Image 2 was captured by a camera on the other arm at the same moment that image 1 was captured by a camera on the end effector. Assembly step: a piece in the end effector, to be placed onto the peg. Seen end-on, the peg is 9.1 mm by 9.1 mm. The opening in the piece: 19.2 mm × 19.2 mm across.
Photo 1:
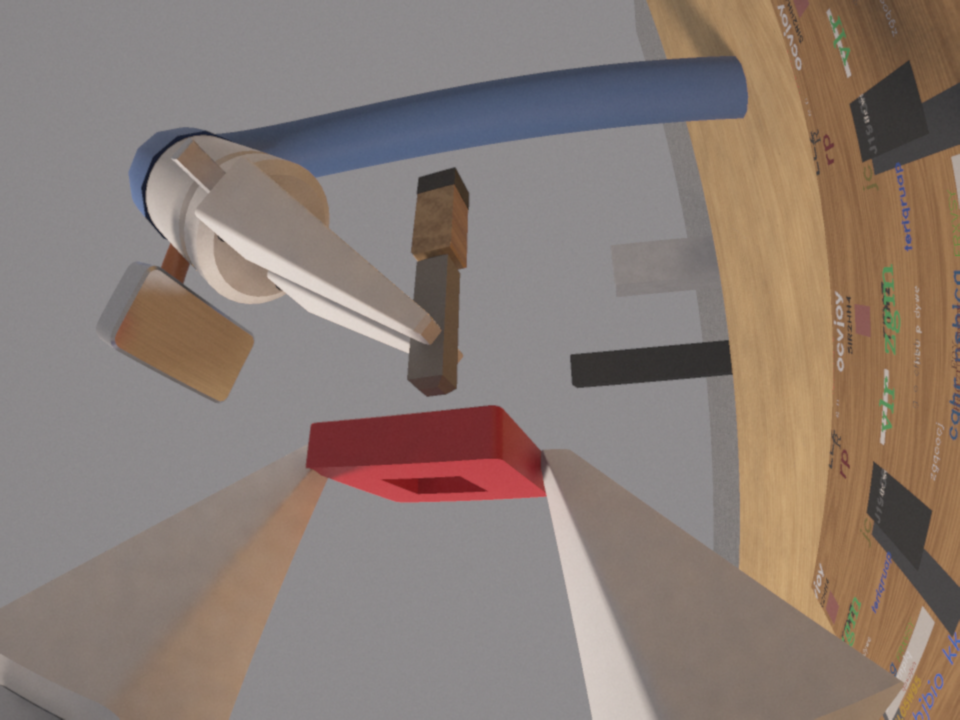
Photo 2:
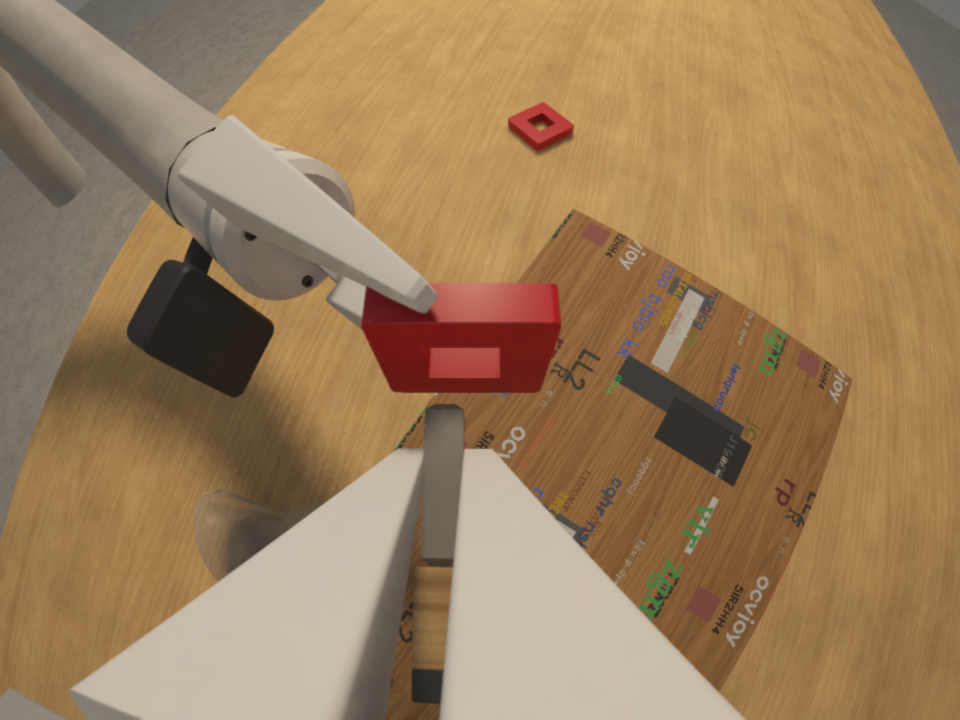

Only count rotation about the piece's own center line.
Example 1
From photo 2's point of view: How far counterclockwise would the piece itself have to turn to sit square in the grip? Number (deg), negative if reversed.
20.4
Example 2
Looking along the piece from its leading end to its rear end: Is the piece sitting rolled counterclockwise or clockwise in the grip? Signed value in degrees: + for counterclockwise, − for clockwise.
-20.4
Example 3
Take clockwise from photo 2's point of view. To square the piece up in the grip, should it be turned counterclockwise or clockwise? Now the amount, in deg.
20.4° counterclockwise
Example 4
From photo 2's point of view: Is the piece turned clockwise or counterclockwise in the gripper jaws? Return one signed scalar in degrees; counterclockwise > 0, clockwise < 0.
-20.4
